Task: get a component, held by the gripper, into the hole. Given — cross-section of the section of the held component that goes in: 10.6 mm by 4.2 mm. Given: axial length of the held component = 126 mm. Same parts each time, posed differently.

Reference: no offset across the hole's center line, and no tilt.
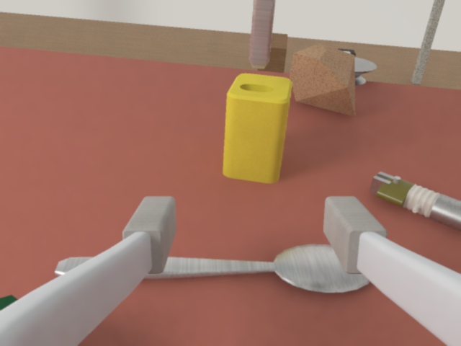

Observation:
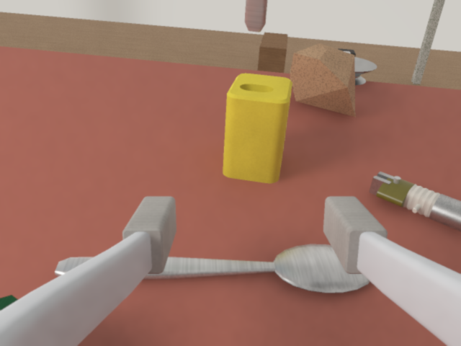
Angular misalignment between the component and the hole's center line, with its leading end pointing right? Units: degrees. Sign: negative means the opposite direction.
+0.4

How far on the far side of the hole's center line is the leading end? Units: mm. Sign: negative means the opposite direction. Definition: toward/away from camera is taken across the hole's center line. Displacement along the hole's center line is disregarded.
+0.9

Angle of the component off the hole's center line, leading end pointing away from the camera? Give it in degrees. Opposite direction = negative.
+5.6
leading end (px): [254, 31]
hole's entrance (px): [256, 88]
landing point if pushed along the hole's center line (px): [249, 86]

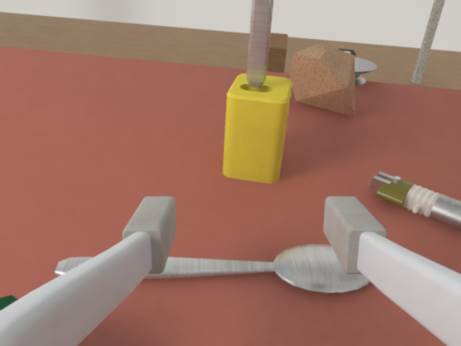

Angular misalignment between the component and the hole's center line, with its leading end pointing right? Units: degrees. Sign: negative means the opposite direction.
+0.2

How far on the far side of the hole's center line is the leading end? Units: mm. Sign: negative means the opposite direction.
+2.1

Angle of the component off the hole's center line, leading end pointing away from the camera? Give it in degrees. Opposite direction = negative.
-0.3
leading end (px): [255, 86]
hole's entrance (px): [256, 88]
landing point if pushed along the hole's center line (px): [255, 86]

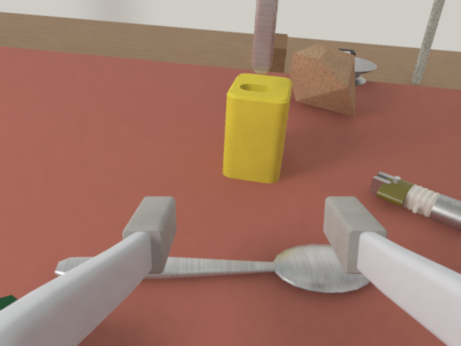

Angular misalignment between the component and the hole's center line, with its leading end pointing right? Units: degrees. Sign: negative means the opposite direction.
+0.4

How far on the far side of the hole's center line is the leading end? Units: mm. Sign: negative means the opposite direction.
-0.9

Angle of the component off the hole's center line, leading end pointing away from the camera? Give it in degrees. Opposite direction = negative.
+0.1
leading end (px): [261, 72]
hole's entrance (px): [256, 88]
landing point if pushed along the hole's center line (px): [259, 88]

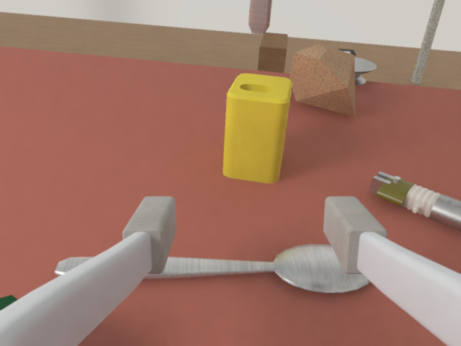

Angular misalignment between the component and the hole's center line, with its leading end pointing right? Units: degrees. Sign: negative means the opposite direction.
-0.2

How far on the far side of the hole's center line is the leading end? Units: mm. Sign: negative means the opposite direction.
0.0

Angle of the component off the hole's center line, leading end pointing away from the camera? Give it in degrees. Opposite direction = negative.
-0.1
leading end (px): [258, 33]
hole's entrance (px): [256, 88]
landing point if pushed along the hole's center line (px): [253, 87]

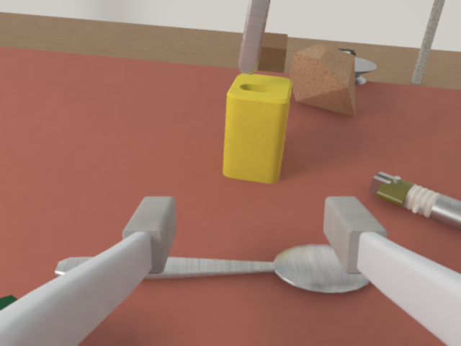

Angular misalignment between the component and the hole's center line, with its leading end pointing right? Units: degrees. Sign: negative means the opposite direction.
-5.9

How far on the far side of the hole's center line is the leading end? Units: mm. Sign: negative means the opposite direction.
+1.1

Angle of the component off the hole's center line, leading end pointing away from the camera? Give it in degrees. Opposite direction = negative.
-4.9
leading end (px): [246, 73]
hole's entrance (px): [256, 88]
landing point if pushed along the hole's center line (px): [245, 86]

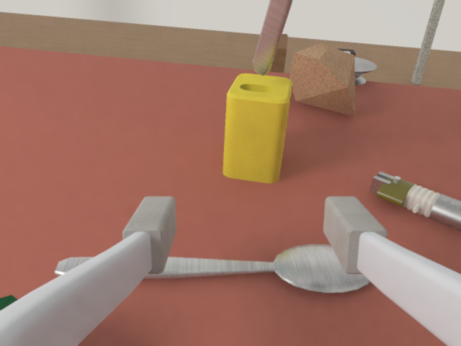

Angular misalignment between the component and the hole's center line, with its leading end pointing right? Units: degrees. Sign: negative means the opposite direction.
-9.3

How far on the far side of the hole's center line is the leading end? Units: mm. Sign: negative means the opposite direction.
+5.4

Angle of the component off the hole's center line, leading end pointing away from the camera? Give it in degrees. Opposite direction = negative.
+22.4
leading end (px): [259, 72]
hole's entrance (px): [256, 88]
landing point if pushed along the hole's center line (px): [258, 84]

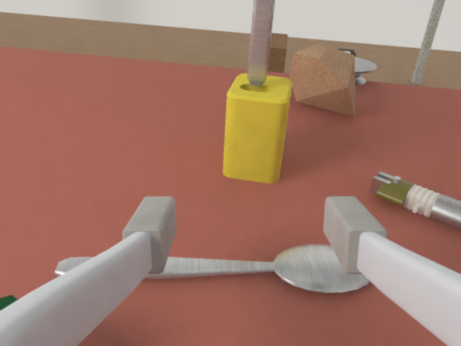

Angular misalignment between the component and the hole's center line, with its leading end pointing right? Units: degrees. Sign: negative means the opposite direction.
-0.4

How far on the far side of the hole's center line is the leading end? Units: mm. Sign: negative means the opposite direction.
+3.6

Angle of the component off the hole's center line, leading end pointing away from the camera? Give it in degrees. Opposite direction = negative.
0.0
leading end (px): [256, 85]
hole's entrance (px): [256, 88]
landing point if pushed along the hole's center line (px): [255, 85]
